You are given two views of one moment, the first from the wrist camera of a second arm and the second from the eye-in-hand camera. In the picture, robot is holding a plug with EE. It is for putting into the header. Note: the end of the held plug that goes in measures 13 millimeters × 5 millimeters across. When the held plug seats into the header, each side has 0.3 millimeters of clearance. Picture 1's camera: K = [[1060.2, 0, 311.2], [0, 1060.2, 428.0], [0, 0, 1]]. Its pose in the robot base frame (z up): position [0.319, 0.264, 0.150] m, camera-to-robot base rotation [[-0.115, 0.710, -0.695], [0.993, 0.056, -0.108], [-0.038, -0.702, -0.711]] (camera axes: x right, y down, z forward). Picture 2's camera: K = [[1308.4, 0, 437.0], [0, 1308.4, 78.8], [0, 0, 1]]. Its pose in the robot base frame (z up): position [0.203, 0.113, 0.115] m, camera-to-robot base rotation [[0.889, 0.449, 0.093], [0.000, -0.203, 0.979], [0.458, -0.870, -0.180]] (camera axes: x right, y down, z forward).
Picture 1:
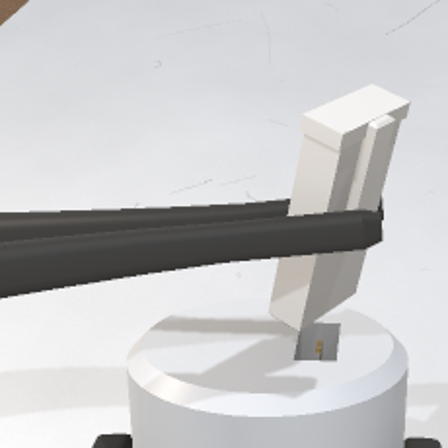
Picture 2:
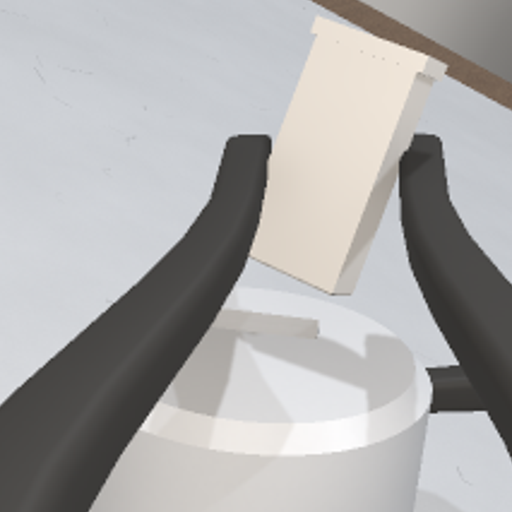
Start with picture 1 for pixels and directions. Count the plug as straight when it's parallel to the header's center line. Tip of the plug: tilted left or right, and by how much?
Left by 10.5°

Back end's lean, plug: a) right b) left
a
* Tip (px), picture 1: [312, 304]
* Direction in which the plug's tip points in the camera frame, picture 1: [-0.19, 0.74, 0.64]
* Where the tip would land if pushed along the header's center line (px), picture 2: [285, 327]
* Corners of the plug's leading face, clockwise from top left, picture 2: [233, 250], [256, 253], [351, 297], [331, 296]

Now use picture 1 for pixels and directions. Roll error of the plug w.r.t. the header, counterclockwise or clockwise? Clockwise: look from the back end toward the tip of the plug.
Clockwise

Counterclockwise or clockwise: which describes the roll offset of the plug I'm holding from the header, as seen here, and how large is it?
Clockwise, 30.3°.
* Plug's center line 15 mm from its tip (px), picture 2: [341, 145]
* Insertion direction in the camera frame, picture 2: [-0.15, 0.97, 0.19]

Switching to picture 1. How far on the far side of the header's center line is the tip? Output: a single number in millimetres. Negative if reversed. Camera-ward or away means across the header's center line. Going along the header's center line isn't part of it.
-3.1

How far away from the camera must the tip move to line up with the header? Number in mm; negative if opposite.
3.1
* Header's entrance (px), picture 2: [257, 322]

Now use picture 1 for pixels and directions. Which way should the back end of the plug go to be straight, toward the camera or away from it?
Away from the camera, by 14.1°.
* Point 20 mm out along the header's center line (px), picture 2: [279, 148]
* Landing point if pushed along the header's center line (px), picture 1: [312, 349]
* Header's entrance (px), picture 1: [318, 340]
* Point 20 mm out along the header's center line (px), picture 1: [319, 194]

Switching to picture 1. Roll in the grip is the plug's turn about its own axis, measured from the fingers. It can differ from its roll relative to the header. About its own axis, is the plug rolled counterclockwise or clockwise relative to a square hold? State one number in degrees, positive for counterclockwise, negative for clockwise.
-26.6
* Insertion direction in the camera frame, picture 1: [-0.01, 0.89, 0.45]

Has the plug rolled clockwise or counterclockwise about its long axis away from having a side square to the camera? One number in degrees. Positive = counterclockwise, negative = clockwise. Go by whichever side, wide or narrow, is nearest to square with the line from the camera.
-27.9
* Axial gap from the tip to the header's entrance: 6.3 mm
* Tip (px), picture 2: [292, 274]

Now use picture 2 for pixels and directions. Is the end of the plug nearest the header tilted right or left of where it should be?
left

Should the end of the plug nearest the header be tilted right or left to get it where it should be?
right
